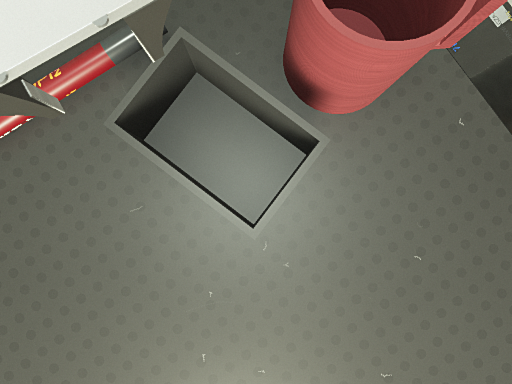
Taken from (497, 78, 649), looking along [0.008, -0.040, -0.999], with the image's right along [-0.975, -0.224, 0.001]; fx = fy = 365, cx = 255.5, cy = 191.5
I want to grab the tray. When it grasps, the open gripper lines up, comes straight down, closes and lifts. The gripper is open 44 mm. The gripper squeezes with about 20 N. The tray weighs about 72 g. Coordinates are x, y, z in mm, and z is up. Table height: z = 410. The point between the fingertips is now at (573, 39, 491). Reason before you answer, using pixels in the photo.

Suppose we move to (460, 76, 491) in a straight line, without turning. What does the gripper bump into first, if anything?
Path of the gripper's tip: (105, 80) to (340, 221)
Height above the table: 81 mm to 81 mm
Nothing is in the way.
Answer: Nothing
